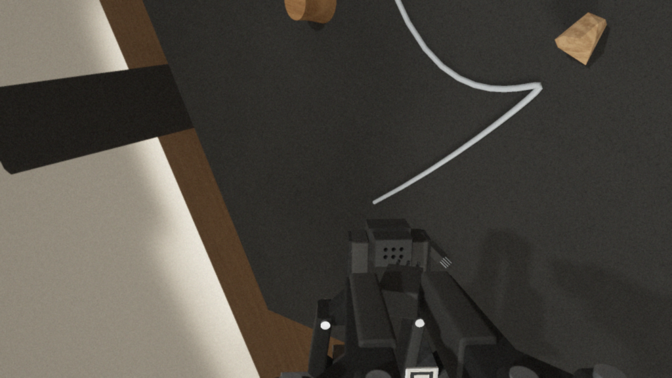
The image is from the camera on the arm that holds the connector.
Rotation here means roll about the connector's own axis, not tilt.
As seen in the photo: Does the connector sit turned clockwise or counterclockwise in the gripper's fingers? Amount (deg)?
clockwise, 1 deg
